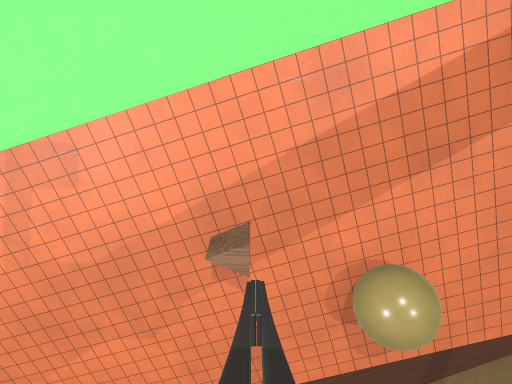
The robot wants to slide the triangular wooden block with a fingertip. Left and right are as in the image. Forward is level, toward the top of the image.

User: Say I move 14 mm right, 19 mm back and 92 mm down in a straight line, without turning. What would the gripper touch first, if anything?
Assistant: Nothing
